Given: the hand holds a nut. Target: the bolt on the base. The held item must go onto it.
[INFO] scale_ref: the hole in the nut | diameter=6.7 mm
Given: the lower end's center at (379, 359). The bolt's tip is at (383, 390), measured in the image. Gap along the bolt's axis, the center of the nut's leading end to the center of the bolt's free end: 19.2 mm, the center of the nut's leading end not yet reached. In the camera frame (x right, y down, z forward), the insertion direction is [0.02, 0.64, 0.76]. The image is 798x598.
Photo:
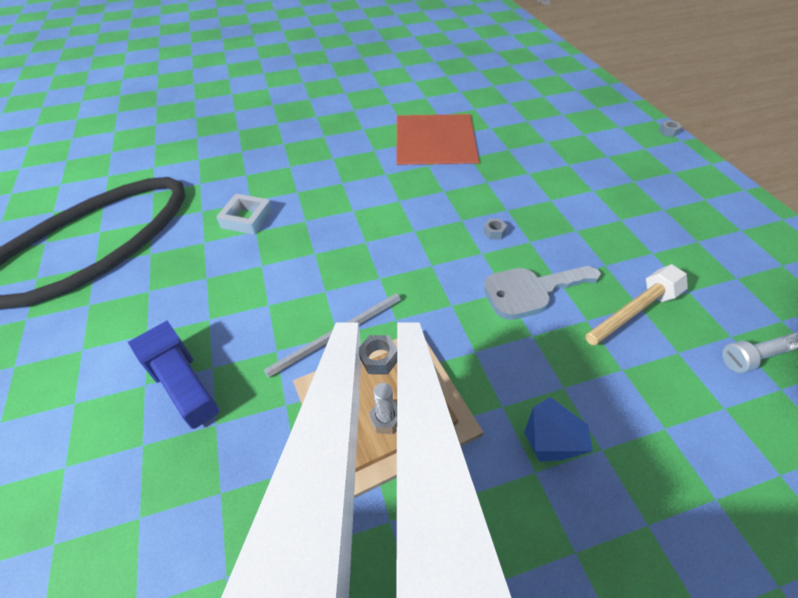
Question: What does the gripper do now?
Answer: Swing the nut's top 5° right, pivoting on its lower end. Move the nut 1 mm away from the camera. Then slide it straight on.

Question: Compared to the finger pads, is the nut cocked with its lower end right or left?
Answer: right
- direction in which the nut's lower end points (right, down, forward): [0.11, 0.64, 0.76]
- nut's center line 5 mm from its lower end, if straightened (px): (379, 349)
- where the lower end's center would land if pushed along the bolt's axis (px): (383, 393)
